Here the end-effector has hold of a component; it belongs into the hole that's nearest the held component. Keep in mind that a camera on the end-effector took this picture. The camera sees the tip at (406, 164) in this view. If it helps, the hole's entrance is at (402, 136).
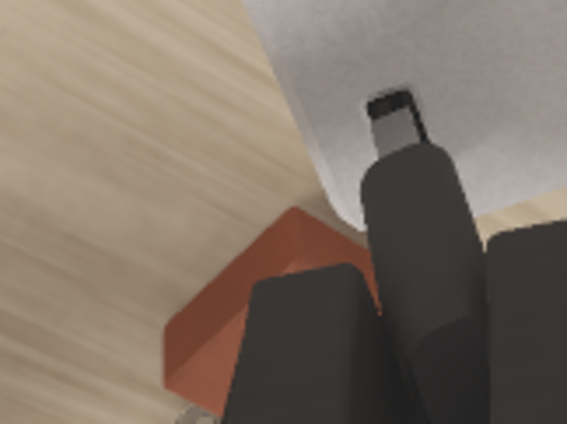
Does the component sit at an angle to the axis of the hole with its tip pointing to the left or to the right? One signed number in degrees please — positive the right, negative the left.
-4

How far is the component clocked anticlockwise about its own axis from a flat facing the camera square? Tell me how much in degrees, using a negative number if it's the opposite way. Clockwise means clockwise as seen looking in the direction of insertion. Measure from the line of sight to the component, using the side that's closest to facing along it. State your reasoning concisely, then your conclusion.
Across its tip, its midline runs from (386, 172) to (425, 155)
Square to the camera, that would run from (386, 171) to (426, 157)
So it's rolled about 4° anticlockwise
=> +4

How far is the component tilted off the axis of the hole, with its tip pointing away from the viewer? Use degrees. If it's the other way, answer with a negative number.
+19
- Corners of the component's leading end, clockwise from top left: (368, 121), (408, 104), (443, 206), (404, 224)
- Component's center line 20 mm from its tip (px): (436, 275)
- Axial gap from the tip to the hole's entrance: 3.6 mm
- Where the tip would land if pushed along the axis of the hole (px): (402, 137)
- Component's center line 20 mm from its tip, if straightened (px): (430, 341)
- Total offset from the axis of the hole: 0.2 mm
